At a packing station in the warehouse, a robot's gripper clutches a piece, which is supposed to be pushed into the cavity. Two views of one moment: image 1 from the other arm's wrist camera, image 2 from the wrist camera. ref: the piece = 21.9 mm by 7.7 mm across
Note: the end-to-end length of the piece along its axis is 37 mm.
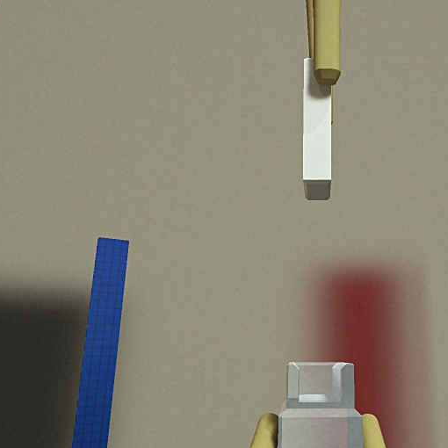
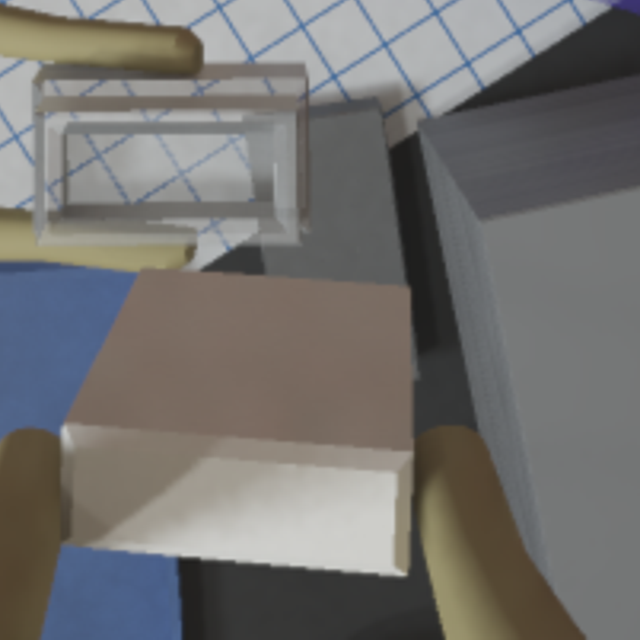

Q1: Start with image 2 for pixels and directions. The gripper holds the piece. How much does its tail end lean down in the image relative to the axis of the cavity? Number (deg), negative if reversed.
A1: 0
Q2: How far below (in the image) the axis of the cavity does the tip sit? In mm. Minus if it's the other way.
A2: 0
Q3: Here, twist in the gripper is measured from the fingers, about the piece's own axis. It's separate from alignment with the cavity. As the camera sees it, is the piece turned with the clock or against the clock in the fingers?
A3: with
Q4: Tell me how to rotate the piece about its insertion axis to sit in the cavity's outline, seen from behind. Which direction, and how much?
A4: Counterclockwise, 3 degrees
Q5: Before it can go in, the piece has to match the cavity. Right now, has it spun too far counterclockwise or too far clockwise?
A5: clockwise
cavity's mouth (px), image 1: (317, 362)
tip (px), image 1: (317, 192)
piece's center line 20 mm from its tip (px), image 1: (317, 127)
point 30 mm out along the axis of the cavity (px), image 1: (317, 244)
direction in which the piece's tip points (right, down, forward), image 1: [0.00, 0.99, -0.15]
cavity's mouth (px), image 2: (167, 179)
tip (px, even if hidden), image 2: (273, 319)
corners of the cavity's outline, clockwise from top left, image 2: (60, 137), (274, 136), (275, 220), (61, 221)
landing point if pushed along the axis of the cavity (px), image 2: (263, 181)
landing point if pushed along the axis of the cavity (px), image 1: (317, 362)
